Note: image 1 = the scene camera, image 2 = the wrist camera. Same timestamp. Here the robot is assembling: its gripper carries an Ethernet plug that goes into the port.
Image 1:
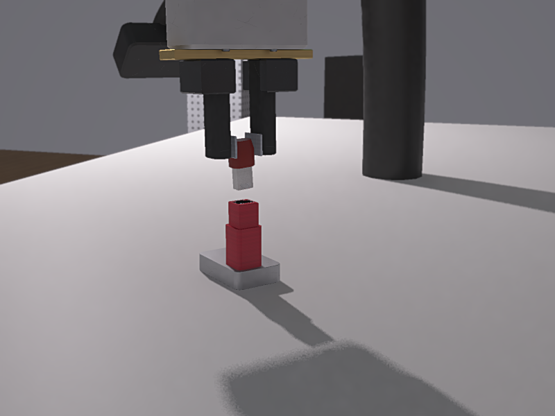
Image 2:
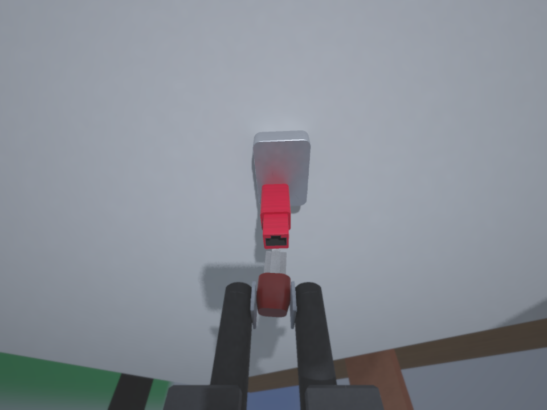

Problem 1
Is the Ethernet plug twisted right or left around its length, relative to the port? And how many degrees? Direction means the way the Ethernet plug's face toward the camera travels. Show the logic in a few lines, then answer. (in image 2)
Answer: Across its leading end, its midline runs from (266, 254) to (286, 255)
Matched to the port, that would run from (266, 254) to (286, 254)
So it's rolled about 2° right
Final answer: Right, 2 degrees
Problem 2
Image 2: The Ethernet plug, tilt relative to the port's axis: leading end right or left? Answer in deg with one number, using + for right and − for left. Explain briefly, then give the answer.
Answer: Leading end at (276, 254)
30 mm back along its center line: (272, 307)
If it were straight, that would be at (276, 307)
The difference has a component of 4.3 px left
At about 2.07 px/mm, that's 4.3 / 2.07 = 2.1 mm
Its tail end leans asin(2.1 / 30) = 4° that way, so its leading end points right
Final answer: 4
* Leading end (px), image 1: (243, 188)
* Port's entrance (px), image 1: (243, 201)
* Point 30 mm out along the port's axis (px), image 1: (243, 157)
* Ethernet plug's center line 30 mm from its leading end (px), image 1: (240, 143)
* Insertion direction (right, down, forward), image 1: [-0.01, 0.97, 0.22]
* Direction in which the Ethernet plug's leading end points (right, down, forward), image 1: [0.05, 0.96, 0.26]
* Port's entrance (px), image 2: (276, 241)
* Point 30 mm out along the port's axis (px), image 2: (276, 289)
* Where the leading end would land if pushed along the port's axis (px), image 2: (276, 241)
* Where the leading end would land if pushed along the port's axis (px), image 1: (243, 201)
